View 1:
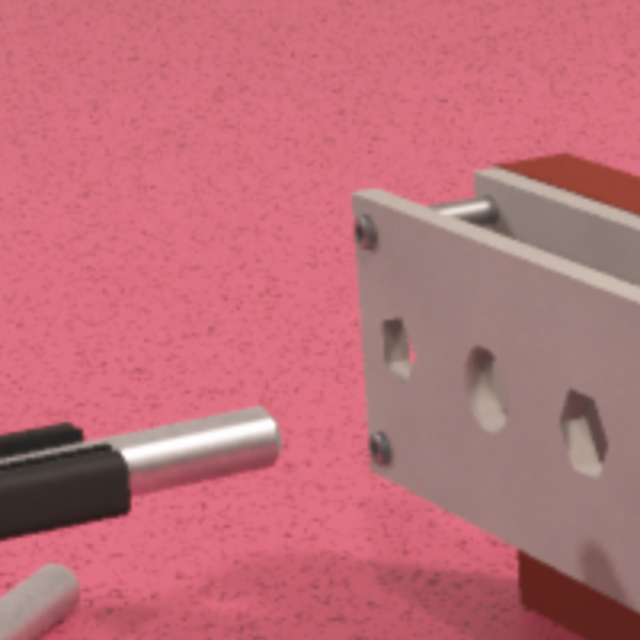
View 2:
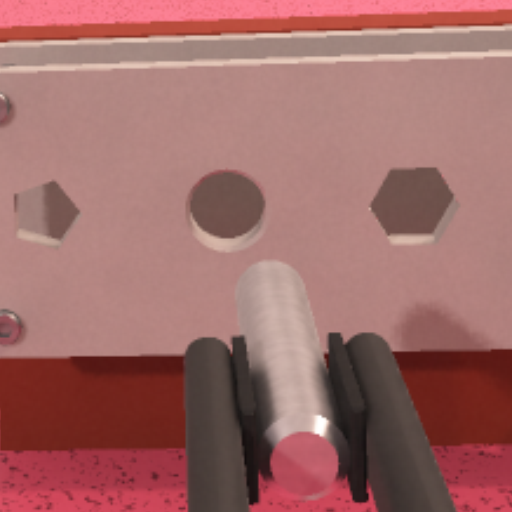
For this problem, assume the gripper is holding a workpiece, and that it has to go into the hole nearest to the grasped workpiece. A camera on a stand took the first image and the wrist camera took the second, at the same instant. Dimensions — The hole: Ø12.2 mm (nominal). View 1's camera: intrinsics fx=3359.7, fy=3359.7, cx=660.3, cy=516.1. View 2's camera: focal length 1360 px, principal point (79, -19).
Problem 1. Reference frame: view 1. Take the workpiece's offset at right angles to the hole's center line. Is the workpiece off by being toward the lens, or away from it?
Toward the lens, 4.0 mm.

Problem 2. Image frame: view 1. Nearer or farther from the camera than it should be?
nearer

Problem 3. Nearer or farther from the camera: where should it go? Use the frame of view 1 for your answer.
farther
